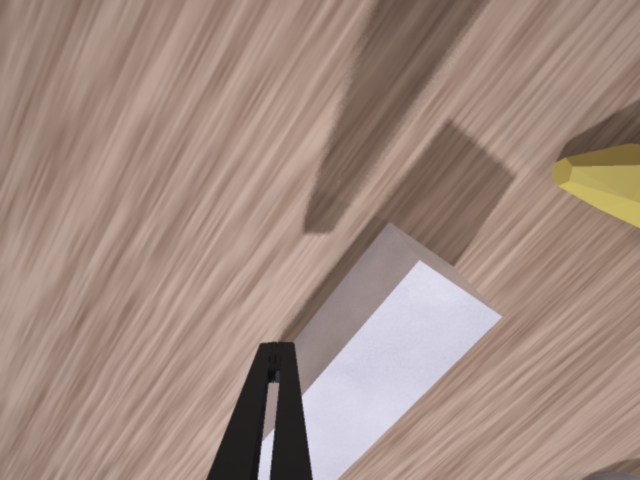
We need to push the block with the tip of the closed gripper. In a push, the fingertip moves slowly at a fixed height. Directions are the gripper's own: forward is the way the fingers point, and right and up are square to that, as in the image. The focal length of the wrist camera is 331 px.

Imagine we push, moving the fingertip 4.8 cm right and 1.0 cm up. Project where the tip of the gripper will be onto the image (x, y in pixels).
(401, 323)

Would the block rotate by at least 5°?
Yes.

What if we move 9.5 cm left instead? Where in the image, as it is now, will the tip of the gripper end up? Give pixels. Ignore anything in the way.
(23, 351)

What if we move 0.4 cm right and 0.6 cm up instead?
(288, 333)

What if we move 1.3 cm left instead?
(243, 347)

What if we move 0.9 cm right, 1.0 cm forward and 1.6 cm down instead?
(300, 362)

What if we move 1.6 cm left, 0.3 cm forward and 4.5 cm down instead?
(245, 426)

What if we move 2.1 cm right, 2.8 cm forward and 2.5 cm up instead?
(328, 258)
